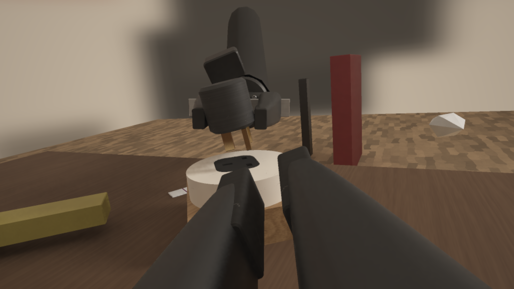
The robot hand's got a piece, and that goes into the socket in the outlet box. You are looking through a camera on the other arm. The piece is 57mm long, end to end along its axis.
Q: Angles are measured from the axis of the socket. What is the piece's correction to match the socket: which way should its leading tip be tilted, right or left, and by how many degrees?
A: Left, 9 degrees
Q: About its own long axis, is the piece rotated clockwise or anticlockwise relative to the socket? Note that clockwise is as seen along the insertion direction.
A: clockwise
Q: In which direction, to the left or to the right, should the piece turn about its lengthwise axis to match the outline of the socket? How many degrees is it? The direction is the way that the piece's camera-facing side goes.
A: right, 15°
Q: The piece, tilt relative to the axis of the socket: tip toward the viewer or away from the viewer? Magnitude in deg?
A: away, 1°
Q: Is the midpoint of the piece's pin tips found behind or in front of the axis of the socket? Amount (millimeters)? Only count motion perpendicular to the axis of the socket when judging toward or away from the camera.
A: Hard to tell from this view: somewhere between 4 mm in front and 9 mm behind. I'd look again from closer, or from another side.
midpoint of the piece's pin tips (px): (239, 148)
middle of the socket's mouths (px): (236, 162)
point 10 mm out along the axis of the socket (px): (234, 151)
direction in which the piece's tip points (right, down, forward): [0.24, 0.93, 0.26]
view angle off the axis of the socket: 73°
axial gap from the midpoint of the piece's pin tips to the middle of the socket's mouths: 13 mm
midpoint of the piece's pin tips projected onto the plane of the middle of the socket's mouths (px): (240, 162)
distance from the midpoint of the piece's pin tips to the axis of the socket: 5 mm
